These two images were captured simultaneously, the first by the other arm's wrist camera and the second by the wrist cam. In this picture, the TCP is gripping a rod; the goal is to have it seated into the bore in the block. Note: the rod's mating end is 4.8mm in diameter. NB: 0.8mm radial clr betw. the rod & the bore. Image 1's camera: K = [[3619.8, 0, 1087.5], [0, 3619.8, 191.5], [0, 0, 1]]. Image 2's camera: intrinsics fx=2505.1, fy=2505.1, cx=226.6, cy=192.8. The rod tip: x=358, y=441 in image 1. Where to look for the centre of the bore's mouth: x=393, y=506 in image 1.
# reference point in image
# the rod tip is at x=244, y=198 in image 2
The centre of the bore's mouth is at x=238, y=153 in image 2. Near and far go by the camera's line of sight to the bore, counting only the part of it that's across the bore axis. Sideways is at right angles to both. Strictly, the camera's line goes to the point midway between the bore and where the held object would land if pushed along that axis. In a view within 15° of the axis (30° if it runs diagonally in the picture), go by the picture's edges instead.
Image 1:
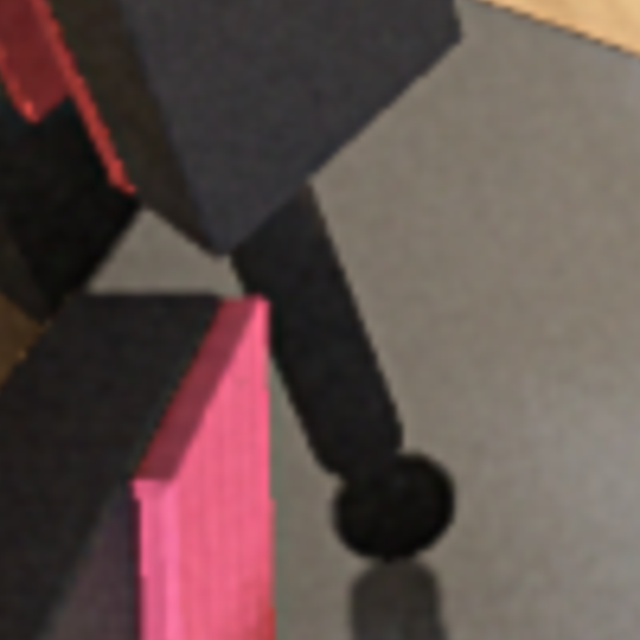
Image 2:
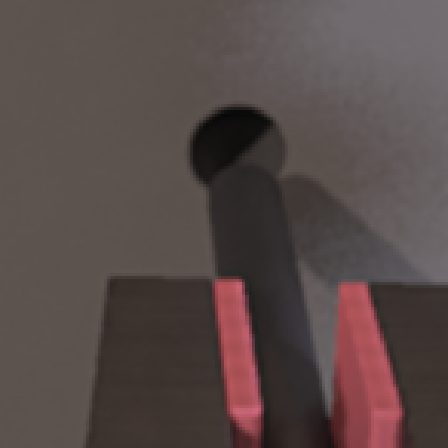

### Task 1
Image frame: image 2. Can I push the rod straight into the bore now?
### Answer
Yes. It's lined up and straight, so guide it straight in.
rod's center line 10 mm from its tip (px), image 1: x=317, y=341
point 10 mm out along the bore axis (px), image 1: x=356, y=412
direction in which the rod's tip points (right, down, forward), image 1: [0.03, 0.55, 0.83]
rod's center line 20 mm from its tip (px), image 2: x=263, y=314
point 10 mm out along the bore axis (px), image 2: x=246, y=202
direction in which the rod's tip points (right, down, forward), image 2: [-0.05, -0.32, 0.95]
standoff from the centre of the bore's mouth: 7.7 mm
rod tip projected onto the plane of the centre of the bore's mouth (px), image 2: x=237, y=160
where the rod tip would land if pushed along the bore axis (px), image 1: x=387, y=512
